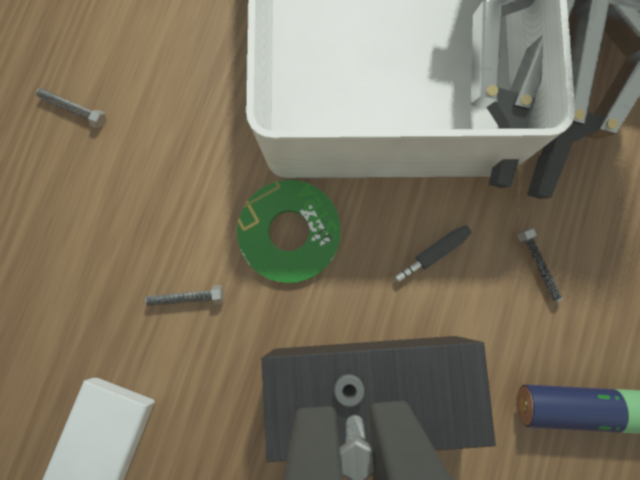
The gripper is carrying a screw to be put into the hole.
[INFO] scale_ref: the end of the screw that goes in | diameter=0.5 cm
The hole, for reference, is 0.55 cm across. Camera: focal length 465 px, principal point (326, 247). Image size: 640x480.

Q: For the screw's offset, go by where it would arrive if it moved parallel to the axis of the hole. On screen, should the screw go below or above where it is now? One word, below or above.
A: above
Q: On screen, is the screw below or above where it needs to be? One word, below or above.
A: below
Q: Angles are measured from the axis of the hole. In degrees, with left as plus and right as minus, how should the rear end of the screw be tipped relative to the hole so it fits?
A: -2°
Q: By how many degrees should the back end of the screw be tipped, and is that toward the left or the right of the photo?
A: 2°, toward the right.
